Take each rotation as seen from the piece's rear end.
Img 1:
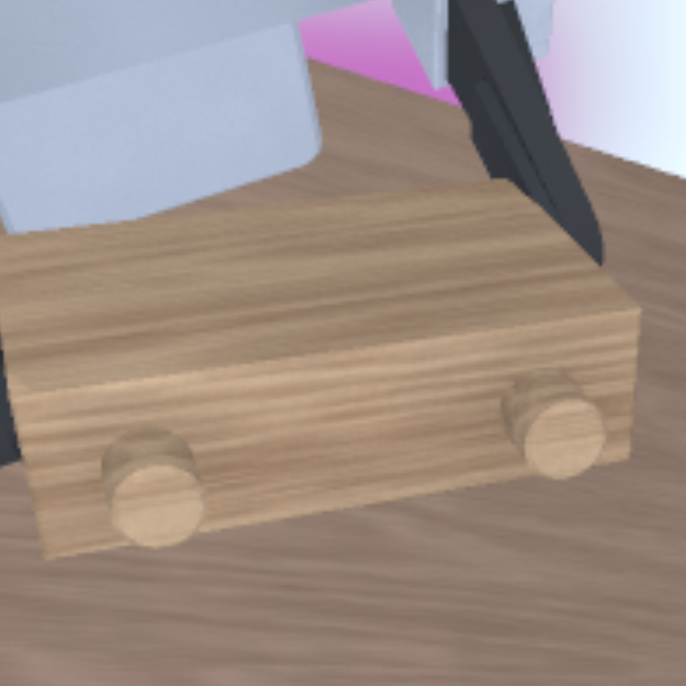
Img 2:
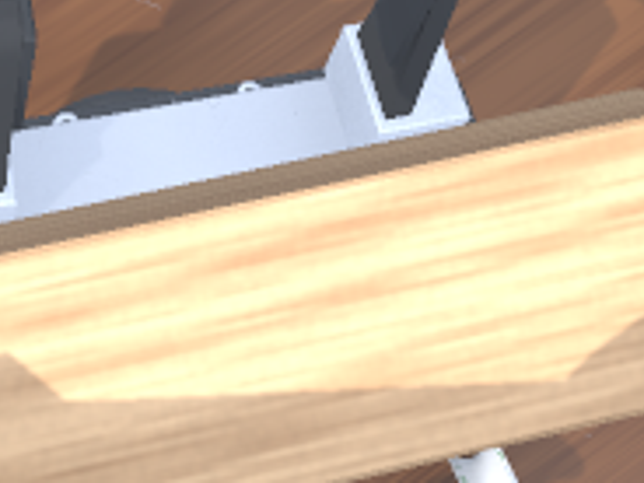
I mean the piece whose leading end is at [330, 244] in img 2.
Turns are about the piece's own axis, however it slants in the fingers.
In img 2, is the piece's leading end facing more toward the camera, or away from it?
Away
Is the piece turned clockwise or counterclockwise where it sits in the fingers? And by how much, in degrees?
10 degrees counterclockwise
